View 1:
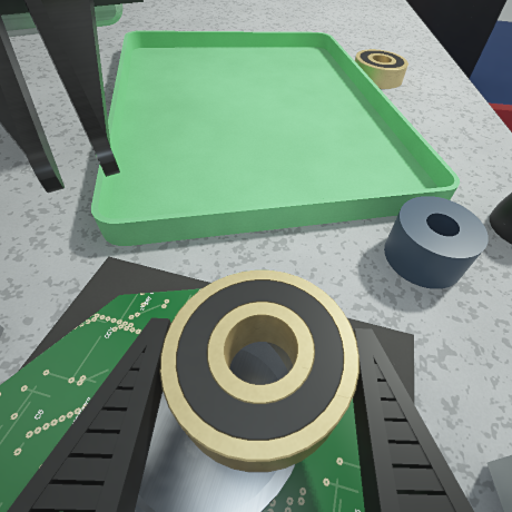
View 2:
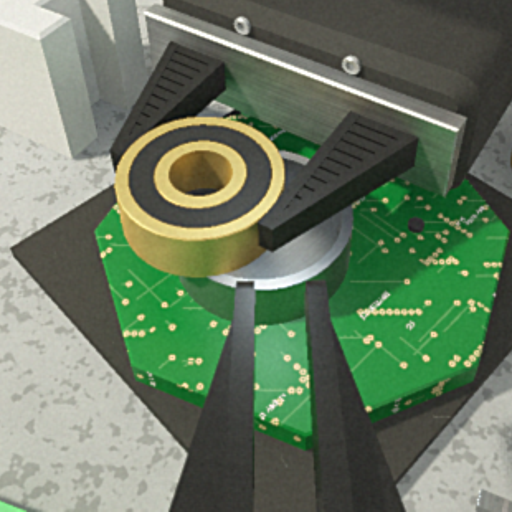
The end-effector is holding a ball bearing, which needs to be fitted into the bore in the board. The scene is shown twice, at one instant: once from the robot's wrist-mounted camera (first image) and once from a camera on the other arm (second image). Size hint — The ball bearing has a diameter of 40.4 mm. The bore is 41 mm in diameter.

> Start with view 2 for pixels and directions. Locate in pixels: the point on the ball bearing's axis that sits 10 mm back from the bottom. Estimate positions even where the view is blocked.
(201, 183)
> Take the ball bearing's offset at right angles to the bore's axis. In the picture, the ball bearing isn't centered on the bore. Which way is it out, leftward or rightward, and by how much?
Leftward, 14 mm
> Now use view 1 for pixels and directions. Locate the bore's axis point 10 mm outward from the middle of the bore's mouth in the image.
(198, 389)
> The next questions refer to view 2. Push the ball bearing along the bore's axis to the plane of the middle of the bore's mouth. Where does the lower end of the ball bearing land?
(203, 212)
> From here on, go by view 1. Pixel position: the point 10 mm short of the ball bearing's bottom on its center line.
(261, 354)
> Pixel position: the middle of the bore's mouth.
(204, 404)
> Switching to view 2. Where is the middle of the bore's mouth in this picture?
(261, 212)
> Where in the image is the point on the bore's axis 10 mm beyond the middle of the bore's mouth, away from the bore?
(260, 185)
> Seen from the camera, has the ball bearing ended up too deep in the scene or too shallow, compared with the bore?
Too deep
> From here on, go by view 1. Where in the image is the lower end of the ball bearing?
(261, 371)
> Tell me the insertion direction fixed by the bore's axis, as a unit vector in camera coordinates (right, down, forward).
[-0.07, 0.64, 0.76]
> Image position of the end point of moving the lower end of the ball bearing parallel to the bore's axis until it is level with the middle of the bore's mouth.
(261, 373)
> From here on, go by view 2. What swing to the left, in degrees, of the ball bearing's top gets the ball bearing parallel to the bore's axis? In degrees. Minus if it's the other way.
1
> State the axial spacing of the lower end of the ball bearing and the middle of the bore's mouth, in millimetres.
1
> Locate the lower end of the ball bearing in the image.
(203, 210)
